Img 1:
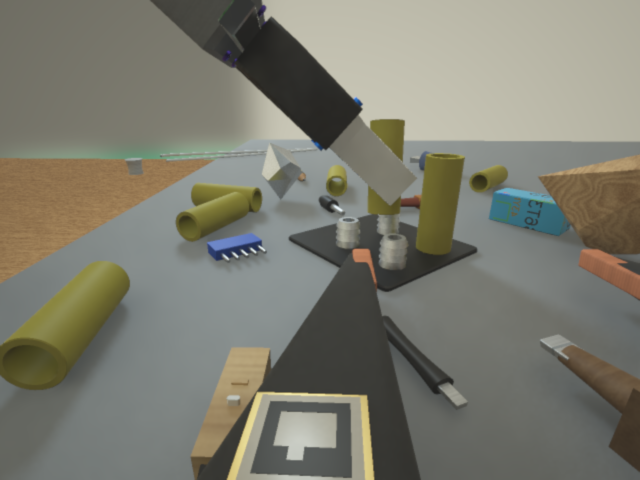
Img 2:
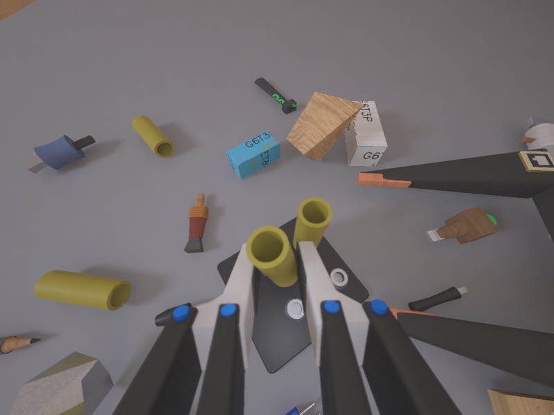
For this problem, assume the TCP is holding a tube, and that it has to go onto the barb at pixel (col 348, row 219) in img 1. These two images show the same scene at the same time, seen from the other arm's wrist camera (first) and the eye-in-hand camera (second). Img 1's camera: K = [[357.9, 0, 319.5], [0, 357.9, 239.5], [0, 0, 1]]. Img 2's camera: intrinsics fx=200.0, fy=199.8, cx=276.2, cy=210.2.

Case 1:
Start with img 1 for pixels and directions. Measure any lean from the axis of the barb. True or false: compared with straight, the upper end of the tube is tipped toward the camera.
False
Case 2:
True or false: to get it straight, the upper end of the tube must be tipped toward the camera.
True
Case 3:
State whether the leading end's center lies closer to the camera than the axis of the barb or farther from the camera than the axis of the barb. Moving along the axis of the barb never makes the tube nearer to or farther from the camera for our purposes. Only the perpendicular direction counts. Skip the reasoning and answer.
Farther
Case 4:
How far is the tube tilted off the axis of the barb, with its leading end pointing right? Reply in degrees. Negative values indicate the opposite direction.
1
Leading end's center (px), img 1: (383, 212)
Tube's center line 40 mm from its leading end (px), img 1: (386, 140)
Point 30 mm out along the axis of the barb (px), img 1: (350, 165)
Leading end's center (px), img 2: (284, 271)
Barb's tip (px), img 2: (296, 308)
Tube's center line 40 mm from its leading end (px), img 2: (271, 253)
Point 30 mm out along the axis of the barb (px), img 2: (300, 306)
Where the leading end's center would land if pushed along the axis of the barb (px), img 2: (284, 272)
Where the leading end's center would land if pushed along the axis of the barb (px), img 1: (383, 215)
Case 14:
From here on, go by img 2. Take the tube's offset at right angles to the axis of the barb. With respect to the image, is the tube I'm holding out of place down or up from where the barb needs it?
up
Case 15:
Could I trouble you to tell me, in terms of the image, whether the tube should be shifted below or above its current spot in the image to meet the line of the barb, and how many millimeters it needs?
Below, 21.0 mm
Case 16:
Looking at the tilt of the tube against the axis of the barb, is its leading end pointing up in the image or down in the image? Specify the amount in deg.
Down, 1°
